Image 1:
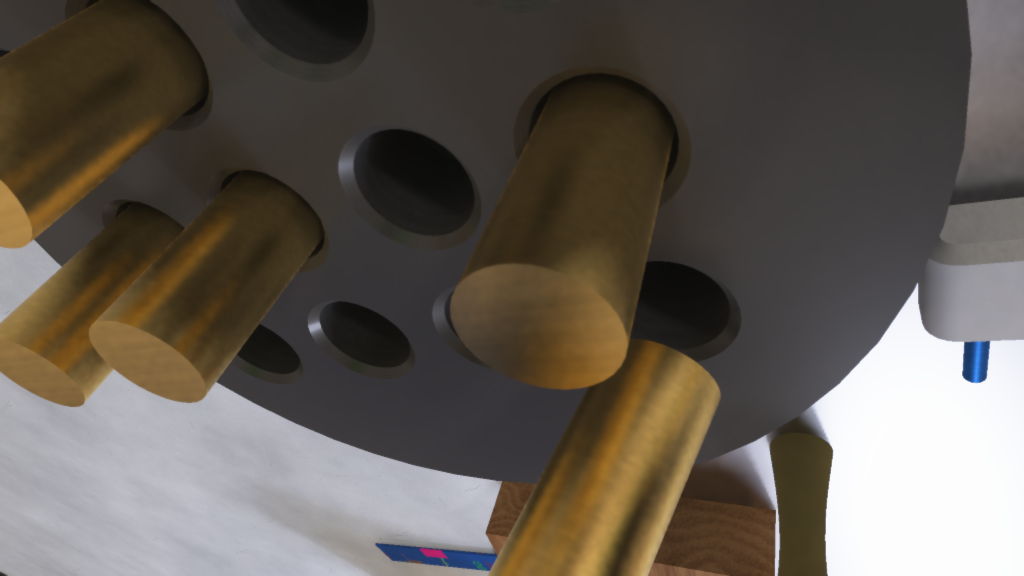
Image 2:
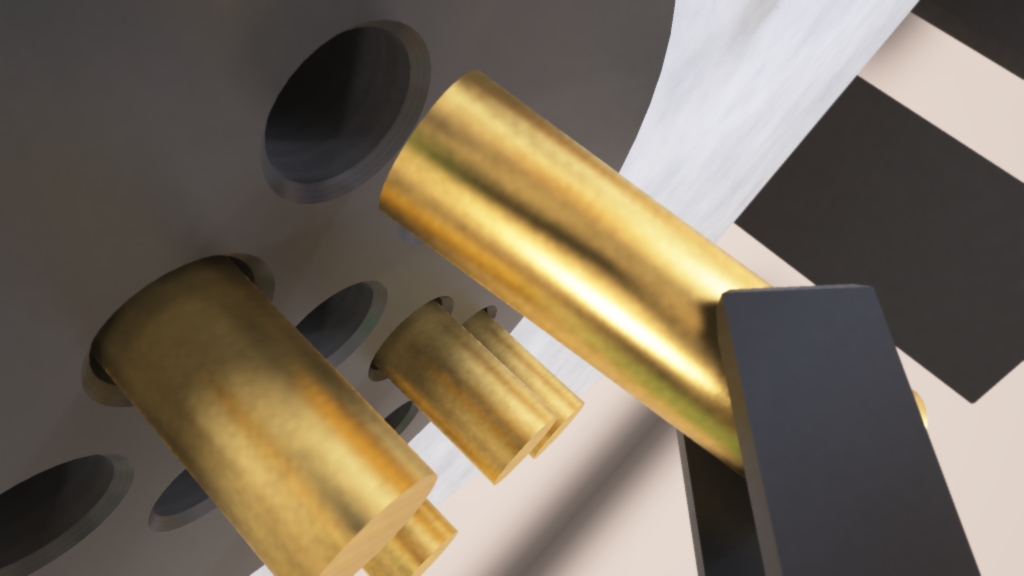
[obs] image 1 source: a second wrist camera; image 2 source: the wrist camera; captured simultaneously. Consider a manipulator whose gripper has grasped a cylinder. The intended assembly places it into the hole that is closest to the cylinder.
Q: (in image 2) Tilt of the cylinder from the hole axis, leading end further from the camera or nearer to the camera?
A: Nearer

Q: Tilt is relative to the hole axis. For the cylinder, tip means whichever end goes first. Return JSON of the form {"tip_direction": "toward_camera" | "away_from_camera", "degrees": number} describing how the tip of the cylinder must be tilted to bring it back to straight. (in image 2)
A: {"tip_direction": "away_from_camera", "degrees": 16}

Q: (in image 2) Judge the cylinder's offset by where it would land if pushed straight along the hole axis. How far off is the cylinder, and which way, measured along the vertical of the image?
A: 4.2 mm toward the top

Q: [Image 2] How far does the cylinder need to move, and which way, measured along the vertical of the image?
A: 4.2 mm toward the bottom
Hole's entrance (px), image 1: (663, 315)
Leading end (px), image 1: (661, 376)
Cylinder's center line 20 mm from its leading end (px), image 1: (615, 474)
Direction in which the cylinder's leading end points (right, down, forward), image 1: [0.49, -0.73, 0.47]
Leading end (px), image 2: (431, 143)
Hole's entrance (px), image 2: (352, 119)
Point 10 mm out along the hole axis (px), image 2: (405, 164)
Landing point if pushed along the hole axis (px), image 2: (372, 93)
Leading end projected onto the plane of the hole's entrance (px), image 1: (669, 331)

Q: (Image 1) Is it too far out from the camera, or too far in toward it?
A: Too far out from the camera, 3.9 mm.

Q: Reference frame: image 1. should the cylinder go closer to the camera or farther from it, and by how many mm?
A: closer to the camera, 3.9 mm

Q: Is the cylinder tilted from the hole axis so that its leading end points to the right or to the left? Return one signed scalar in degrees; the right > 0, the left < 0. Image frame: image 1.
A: +14

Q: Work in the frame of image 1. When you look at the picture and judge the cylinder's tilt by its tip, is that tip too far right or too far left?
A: The tip is too far right.
